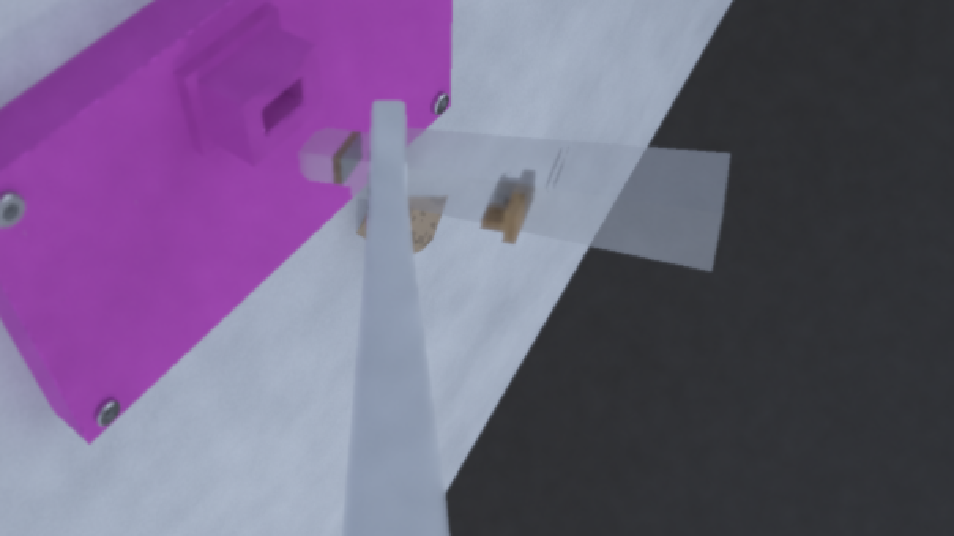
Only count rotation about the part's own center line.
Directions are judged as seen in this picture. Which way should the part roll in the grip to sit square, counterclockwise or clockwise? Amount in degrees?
counterclockwise, 11°
